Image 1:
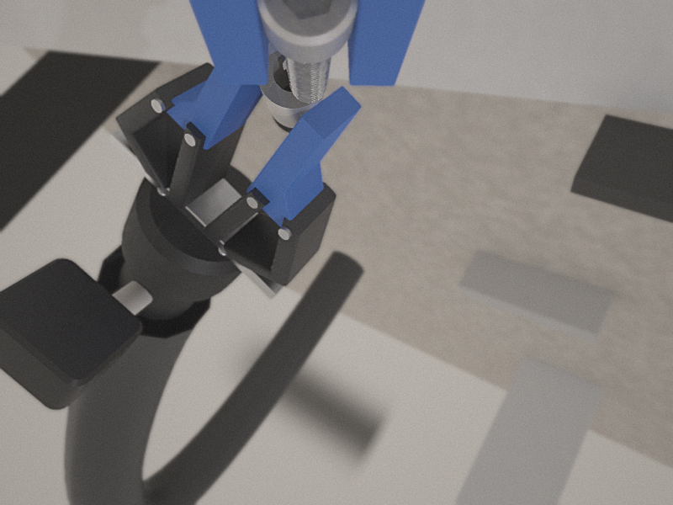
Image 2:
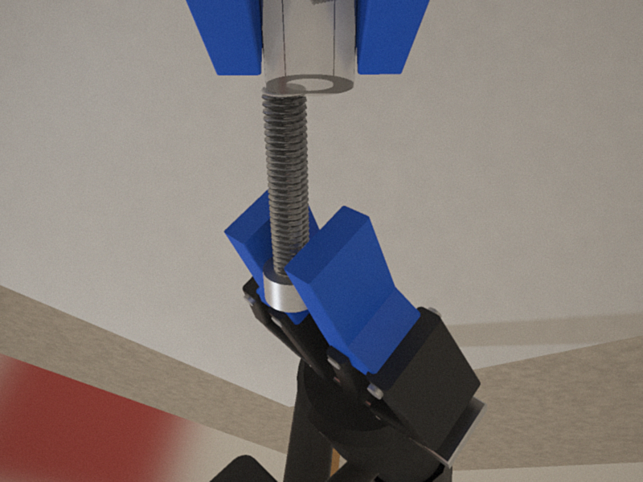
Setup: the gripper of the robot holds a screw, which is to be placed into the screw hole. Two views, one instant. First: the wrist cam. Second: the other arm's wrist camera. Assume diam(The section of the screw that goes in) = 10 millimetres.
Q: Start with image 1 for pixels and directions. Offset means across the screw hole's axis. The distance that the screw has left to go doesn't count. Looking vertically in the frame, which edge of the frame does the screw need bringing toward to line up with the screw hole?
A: The top edge

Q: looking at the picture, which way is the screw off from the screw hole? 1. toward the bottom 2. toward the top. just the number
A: 1

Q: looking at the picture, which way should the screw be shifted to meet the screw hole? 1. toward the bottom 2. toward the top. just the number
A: 2

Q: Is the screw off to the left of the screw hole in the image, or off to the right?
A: It's off to the right.

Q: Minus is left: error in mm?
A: 4.4 mm
